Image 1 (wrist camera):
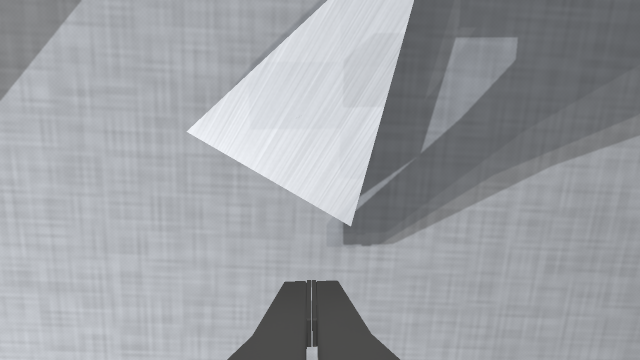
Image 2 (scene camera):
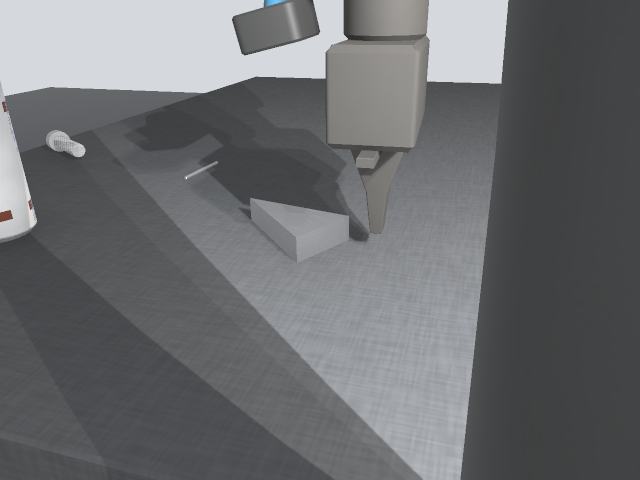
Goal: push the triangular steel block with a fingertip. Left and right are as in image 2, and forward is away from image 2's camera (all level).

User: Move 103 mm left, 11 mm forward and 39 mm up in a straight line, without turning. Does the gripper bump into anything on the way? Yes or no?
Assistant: No
